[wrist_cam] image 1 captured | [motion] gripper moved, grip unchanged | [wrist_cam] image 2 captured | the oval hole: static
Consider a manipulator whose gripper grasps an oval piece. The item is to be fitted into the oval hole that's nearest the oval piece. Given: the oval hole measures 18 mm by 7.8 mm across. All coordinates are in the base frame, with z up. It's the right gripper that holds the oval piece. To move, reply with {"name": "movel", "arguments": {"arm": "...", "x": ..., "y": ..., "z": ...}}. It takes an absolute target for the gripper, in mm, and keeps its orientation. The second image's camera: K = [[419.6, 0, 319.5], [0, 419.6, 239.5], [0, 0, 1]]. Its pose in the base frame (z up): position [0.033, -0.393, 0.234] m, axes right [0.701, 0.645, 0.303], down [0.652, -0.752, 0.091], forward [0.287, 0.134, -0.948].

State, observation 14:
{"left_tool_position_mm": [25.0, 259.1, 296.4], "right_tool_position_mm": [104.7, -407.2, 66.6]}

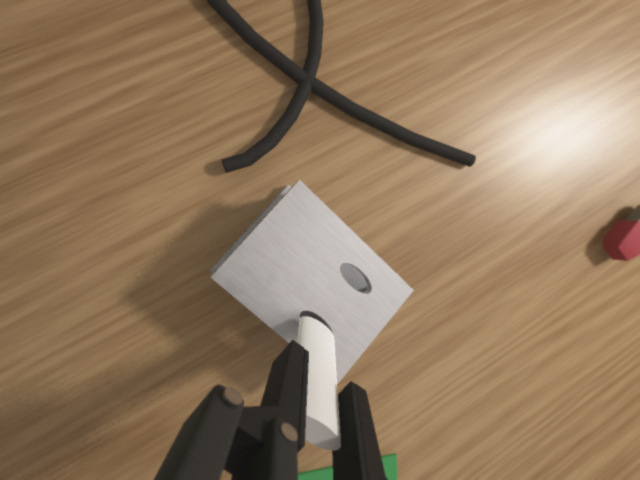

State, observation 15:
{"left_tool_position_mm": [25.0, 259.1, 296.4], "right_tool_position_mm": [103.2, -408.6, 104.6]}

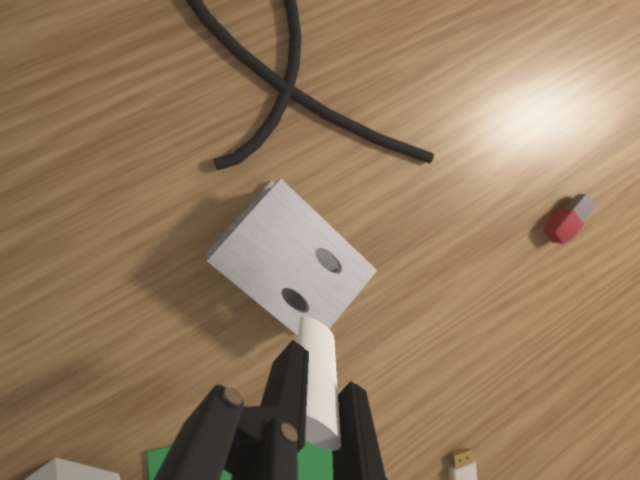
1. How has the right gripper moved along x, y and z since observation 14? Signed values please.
[-1.5, -1.4, 38.0]
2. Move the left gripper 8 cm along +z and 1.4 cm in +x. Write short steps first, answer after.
Now at [25.0, 259.1, 296.4]
Move by [14.0, 0.0, 80.0]
x: 25.0 + 14.0 = 39.0
y: 259.1 + 0.0 = 259.1
z: 296.4 + 80.0 = 376.4
Answer: {"name": "movel", "arguments": {"arm": "left", "x": 39.0, "y": 259.1, "z": 376.4}}
